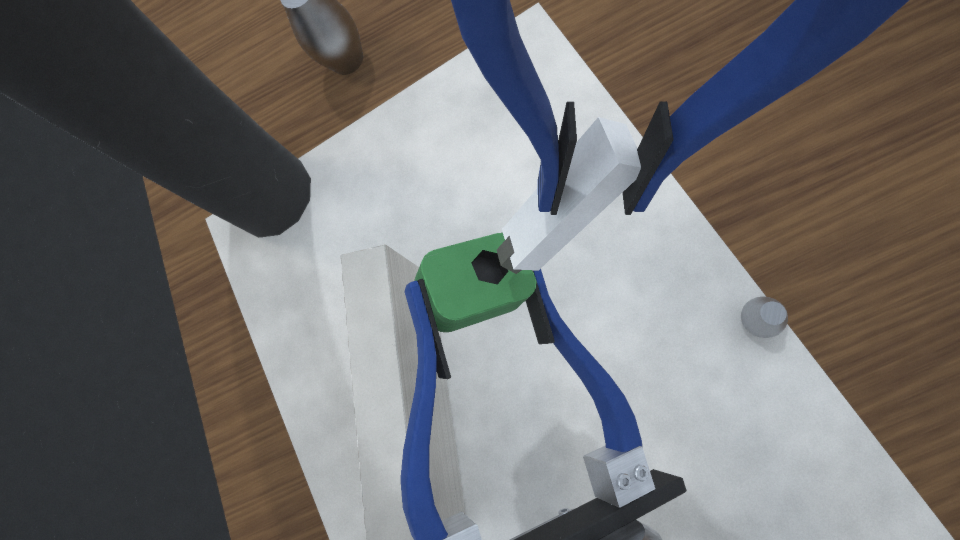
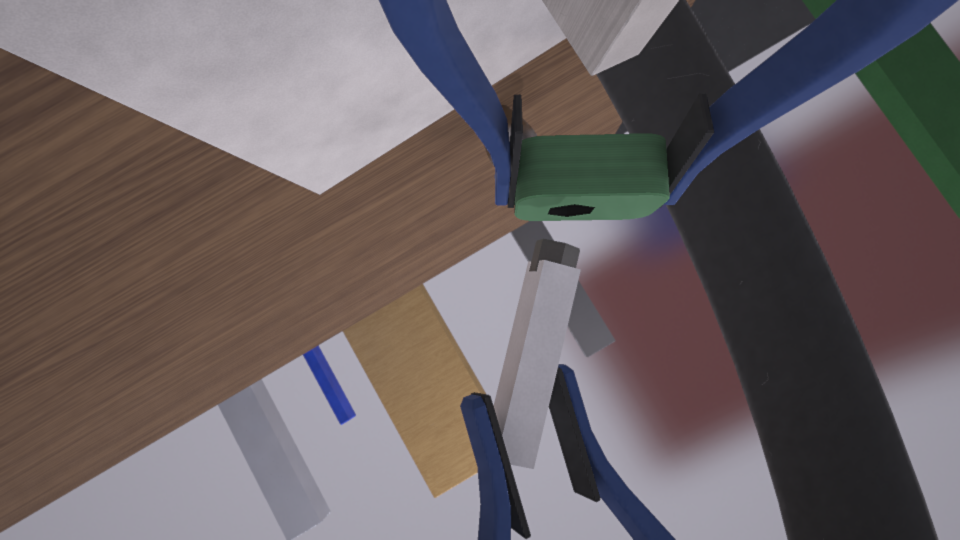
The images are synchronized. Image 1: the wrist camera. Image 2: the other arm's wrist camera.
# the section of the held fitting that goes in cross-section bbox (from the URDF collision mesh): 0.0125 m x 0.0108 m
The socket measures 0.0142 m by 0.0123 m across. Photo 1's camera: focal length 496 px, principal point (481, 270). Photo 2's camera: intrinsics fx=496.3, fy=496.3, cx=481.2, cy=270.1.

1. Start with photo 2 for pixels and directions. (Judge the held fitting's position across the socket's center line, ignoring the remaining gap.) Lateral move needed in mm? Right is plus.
3.7 mm

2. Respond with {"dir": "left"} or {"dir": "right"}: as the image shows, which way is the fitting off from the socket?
{"dir": "left"}

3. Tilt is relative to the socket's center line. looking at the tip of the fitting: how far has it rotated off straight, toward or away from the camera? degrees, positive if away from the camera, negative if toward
-2°

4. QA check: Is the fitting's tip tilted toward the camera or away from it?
The tip is tilted 2° toward the camera.

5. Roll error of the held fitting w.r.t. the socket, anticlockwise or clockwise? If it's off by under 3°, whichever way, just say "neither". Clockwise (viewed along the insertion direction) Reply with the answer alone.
Clockwise

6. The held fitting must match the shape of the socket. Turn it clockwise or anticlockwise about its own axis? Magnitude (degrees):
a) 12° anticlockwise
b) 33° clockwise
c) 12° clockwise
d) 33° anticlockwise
a

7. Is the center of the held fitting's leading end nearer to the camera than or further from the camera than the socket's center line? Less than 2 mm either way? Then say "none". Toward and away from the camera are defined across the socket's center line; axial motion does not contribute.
Nearer

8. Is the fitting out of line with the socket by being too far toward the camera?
Yes

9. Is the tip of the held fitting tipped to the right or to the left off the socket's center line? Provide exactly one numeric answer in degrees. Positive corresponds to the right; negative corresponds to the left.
15

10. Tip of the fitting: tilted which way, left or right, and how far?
15° to the right

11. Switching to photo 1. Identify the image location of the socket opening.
(490, 267)

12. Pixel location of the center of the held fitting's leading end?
(511, 258)

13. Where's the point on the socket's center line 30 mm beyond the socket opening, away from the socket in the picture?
(517, 229)

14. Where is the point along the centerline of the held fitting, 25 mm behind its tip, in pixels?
(551, 216)

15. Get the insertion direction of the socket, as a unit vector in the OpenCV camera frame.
[-0.27, 0.38, 0.88]

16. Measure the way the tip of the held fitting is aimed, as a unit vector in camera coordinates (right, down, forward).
[-0.45, 0.50, 0.74]

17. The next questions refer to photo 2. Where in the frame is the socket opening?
(570, 210)

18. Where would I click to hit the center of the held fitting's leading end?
(558, 244)

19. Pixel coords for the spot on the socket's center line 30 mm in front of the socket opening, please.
(574, 318)

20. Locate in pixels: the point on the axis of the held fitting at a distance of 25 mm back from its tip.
(536, 333)

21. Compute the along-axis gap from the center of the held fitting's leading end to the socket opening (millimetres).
9.9

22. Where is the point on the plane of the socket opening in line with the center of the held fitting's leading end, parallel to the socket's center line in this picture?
(557, 208)

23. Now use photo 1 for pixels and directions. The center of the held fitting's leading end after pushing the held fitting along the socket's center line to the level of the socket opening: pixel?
(502, 269)
